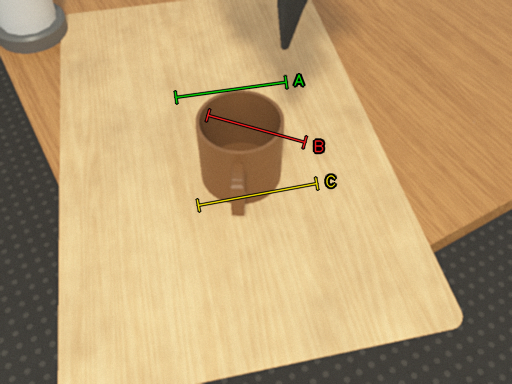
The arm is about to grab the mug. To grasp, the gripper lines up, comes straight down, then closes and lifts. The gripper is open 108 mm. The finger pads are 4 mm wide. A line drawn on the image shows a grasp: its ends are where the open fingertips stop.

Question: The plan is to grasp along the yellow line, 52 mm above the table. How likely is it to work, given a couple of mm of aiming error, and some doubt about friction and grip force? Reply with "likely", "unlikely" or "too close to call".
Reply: unlikely
